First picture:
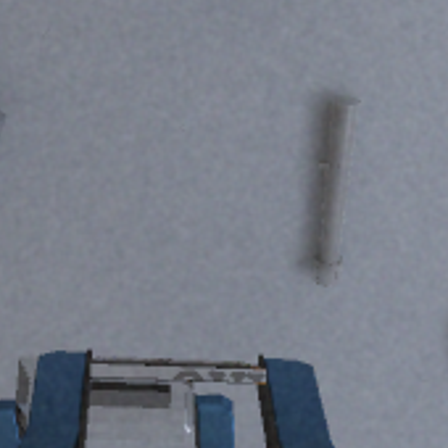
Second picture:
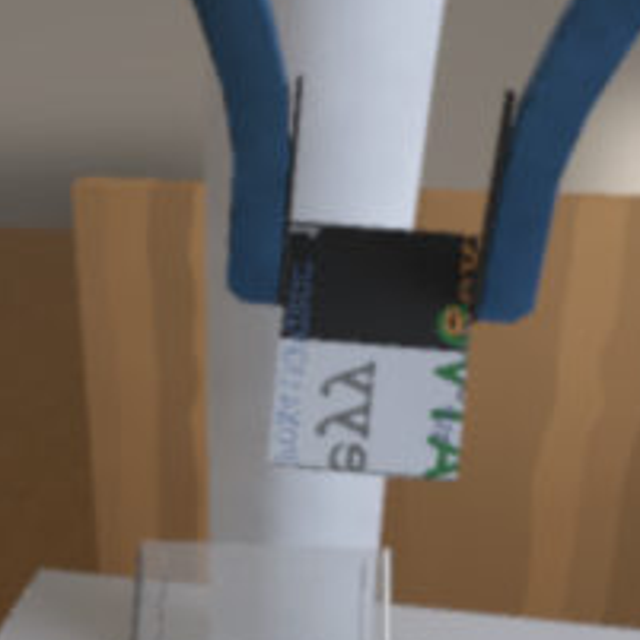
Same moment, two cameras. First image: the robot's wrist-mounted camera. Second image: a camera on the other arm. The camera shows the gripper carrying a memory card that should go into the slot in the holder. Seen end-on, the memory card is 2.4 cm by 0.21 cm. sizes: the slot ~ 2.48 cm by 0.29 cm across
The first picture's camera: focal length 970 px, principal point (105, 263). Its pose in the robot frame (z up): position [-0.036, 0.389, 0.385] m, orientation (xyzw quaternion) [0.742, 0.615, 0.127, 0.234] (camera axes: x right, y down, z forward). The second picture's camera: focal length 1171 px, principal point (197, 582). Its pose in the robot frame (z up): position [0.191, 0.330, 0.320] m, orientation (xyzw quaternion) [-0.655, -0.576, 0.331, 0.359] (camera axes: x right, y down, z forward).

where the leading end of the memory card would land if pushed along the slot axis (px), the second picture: (360, 562)
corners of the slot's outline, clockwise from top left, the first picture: (34, 372), (170, 376), (170, 392), (33, 388)
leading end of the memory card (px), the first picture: (167, 365)
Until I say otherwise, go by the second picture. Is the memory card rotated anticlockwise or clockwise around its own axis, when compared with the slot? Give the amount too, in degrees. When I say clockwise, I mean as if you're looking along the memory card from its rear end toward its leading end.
0°
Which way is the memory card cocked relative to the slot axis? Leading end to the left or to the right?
left
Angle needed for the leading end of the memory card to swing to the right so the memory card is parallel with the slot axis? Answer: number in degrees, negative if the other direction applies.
4
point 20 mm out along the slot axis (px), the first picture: (92, 350)
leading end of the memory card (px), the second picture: (361, 472)
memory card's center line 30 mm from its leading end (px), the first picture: (177, 372)
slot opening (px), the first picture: (101, 382)
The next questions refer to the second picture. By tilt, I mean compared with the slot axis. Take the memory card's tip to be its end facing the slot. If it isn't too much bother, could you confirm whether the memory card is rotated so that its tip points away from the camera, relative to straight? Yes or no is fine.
Yes
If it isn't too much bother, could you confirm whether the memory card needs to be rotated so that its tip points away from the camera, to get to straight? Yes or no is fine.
No
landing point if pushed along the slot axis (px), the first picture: (168, 383)
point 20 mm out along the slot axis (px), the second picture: (269, 417)
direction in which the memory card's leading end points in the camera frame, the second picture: [-0.10, 0.99, -0.04]
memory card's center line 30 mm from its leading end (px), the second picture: (382, 244)
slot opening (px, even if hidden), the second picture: (263, 558)
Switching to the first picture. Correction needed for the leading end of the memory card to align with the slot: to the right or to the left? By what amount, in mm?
left, 12.0 mm
